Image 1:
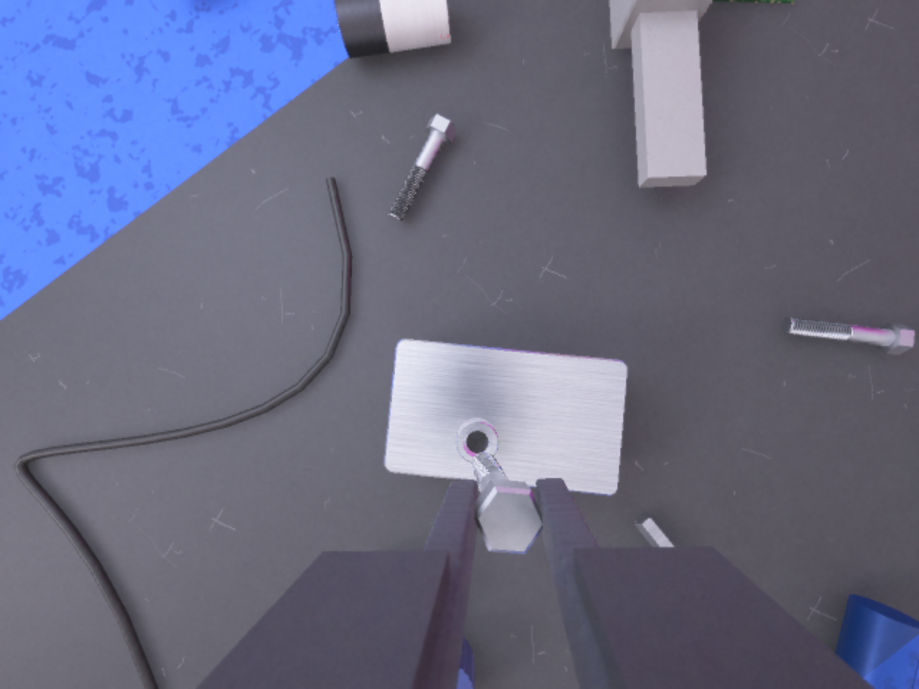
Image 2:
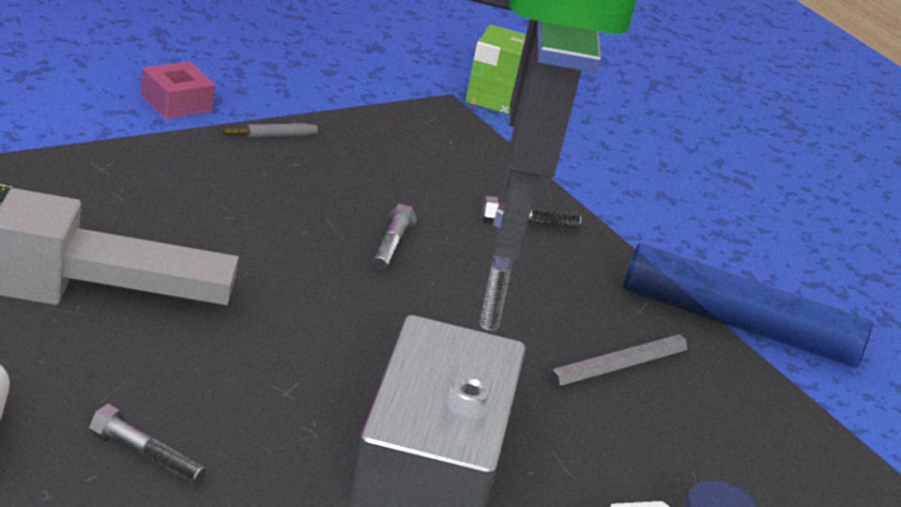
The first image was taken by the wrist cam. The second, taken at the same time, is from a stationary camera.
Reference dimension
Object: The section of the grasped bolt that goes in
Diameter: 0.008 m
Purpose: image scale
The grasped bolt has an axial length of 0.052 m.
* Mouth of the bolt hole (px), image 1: [477, 442]
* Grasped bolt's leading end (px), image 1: [484, 464]
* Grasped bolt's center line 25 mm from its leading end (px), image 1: [493, 485]
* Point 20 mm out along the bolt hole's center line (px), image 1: [478, 453]
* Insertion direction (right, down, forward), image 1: [0.03, 0.05, 1.00]
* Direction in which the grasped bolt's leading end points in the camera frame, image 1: [-0.04, 0.06, 1.00]
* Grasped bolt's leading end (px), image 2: [489, 325]
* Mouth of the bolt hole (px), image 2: [471, 387]
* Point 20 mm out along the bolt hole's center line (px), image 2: [480, 347]
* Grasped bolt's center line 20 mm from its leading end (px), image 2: [498, 282]
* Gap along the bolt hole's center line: 29.7 mm
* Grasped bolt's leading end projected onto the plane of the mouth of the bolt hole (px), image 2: [475, 385]
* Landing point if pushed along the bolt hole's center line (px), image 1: [482, 446]

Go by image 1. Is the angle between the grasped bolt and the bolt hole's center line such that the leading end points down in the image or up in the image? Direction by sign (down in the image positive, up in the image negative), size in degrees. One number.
0.6

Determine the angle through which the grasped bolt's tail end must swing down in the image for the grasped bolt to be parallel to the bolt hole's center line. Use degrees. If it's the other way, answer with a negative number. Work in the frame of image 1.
0.6

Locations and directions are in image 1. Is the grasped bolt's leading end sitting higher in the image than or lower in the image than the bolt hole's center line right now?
Lower

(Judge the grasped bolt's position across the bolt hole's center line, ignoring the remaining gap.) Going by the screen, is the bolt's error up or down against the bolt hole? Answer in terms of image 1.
The error is down on the screen.

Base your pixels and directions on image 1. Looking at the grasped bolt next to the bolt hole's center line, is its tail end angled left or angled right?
Right

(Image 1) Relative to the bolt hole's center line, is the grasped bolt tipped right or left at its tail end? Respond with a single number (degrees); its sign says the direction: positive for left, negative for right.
-3.9

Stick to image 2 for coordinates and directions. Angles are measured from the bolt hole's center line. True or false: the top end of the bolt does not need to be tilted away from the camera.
True
